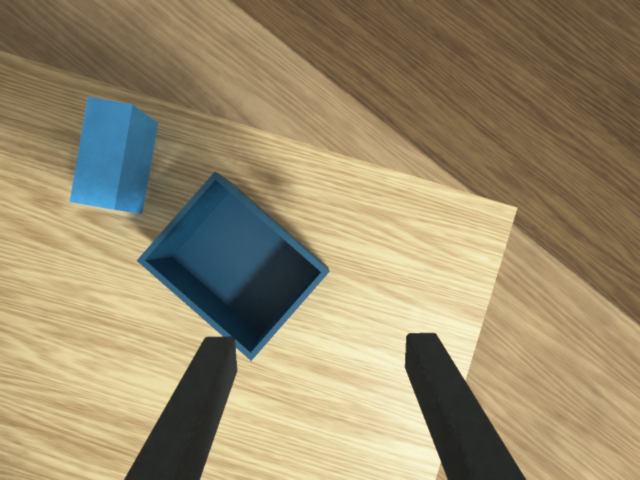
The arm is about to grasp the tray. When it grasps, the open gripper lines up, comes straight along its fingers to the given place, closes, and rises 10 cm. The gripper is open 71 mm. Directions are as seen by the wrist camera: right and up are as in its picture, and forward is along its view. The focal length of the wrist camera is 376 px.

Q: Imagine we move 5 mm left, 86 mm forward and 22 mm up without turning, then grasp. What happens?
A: The fingers miss it, and close on air.

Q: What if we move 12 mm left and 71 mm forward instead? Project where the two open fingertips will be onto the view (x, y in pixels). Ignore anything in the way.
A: (242, 318) and (358, 316)

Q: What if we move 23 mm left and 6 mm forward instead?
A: (188, 349) and (349, 346)

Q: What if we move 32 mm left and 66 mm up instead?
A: (161, 198) and (329, 195)

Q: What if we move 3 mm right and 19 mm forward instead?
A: (253, 340) and (402, 337)

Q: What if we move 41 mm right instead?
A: (333, 353) and (500, 350)

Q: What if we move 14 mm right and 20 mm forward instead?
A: (275, 341) and (424, 338)

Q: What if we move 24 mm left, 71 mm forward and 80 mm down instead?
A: (223, 448) and (339, 446)

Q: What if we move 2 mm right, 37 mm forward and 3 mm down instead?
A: (256, 337) and (392, 334)
